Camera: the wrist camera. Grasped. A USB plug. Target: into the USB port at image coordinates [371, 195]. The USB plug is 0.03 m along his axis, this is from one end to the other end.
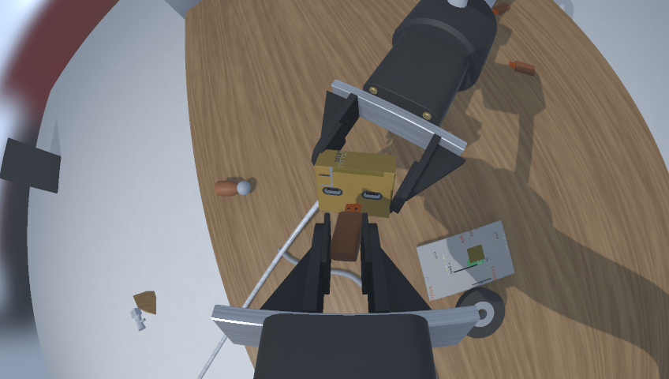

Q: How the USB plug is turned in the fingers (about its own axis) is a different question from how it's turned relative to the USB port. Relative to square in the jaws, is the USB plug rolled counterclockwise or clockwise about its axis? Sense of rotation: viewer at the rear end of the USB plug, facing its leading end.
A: counterclockwise

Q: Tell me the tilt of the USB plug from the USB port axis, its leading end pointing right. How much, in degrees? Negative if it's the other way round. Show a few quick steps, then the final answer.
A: Leading end at (354, 205)
20 mm back along its center line: (346, 238)
If it were straight, that would be at (347, 236)
The difference has a component of 0.6 px left
At about 2.21 px/mm, that's 0.6 / 2.21 = 0.3 mm
Its rear end leans asin(0.3 / 20) = 1° that way, so its leading end points right
Answer: 1

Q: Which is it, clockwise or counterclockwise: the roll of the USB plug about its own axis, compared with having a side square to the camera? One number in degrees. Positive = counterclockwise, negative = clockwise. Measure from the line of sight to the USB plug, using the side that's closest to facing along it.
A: 18

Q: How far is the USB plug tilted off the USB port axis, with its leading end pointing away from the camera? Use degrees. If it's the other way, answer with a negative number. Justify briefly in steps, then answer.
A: If it were straight, the USB plug would be seen about 46° from end-on
It's seen about 51° from end-on
Its rear end leans 51 - 46 = 5° farther from the camera, so its leading end points closer to the camera
Answer: -5

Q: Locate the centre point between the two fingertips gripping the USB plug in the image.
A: (346, 231)

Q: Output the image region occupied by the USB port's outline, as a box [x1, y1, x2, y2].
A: [363, 192, 380, 198]

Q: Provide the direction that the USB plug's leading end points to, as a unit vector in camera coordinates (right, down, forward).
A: [0.20, -0.74, 0.64]

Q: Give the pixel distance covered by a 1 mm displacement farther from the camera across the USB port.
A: 1.4

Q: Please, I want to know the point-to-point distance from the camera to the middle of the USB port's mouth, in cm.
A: 14.6 cm

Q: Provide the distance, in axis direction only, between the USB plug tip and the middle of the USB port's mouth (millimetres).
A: 11.5

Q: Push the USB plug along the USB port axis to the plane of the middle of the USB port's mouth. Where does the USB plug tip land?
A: (357, 189)
